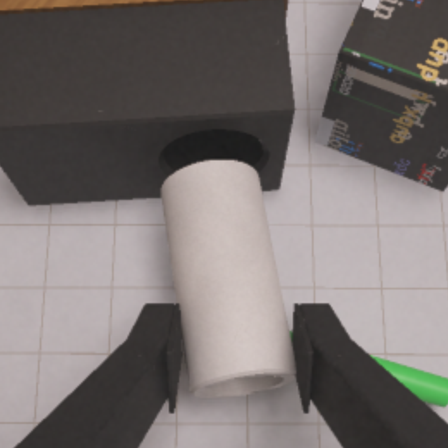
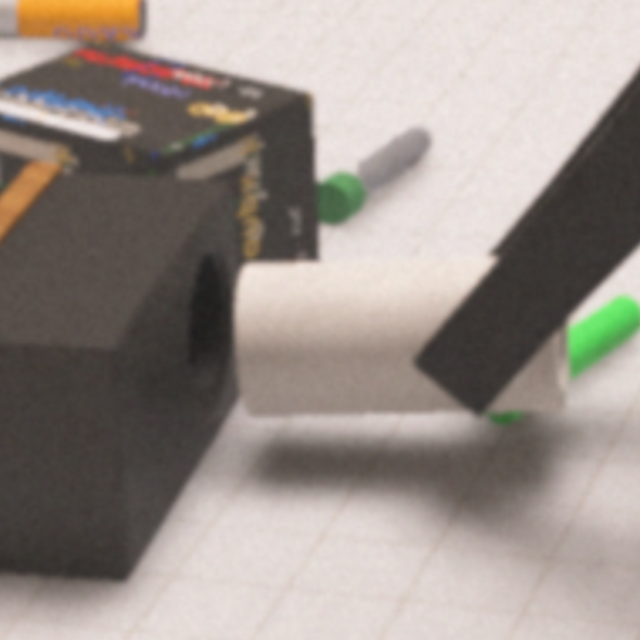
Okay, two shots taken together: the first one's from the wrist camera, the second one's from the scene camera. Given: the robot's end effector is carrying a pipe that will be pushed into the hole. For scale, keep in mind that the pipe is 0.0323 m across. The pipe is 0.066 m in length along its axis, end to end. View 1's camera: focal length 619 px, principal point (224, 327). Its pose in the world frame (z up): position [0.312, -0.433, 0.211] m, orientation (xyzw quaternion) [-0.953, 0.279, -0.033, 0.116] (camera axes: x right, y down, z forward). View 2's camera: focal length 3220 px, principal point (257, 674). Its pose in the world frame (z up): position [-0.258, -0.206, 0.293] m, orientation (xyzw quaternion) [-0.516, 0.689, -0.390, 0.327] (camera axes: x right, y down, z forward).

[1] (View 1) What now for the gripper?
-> Swing the pipe's back end 5° to the left and 3° further from the camera, pivoting on its tip. Shift the pipe 1.9 mm to the right and 1.6 mm nearer to the camera. Then push it straight in.
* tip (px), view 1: (210, 187)
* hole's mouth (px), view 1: (214, 160)
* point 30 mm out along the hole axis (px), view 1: (220, 246)
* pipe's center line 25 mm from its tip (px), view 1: (222, 257)
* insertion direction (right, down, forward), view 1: [-0.07, -0.97, 0.24]
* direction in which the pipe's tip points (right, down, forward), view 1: [-0.16, -0.95, 0.28]
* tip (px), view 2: (249, 341)
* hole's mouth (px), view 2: (211, 329)
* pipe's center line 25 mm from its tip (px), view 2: (366, 338)
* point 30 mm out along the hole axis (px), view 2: (348, 336)
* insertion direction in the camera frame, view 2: [-0.97, -0.08, 0.24]
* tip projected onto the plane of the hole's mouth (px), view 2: (209, 339)
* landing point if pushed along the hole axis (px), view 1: (208, 162)
